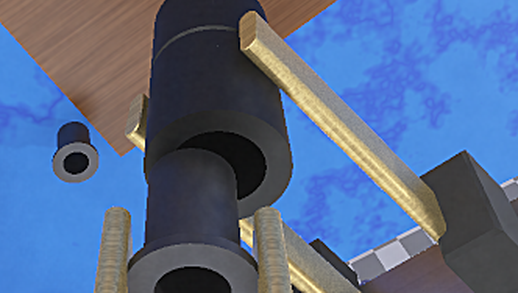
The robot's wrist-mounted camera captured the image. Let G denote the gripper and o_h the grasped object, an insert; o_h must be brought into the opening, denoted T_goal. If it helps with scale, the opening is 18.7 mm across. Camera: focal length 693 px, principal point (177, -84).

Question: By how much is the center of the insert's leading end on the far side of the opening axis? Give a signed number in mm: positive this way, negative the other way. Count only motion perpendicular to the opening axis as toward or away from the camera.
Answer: 2.4

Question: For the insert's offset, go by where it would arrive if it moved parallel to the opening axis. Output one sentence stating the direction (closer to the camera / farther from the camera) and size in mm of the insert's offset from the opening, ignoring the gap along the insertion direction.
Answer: The insert is 2.4 mm farther from the camera.

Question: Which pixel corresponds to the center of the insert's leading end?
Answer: (192, 181)

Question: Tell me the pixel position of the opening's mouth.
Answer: (218, 168)

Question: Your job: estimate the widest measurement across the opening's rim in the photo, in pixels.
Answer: 97

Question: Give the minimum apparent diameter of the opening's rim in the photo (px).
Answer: 73

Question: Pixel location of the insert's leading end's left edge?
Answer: (148, 182)

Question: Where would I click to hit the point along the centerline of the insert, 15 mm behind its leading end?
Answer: (192, 248)

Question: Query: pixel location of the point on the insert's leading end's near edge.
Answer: (190, 148)

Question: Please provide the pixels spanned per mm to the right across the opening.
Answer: 5.2

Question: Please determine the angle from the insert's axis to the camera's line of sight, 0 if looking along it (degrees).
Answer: 46

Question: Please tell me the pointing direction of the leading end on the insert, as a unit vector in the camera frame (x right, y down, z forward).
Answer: [0.01, -0.42, 0.91]

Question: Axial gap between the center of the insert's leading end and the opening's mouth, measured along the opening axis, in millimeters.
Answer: 0.8 mm

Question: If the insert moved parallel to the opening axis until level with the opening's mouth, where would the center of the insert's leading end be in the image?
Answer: (192, 178)

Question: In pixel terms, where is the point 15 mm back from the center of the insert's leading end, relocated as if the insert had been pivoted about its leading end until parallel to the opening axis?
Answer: (192, 248)

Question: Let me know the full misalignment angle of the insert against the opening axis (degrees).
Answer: 0
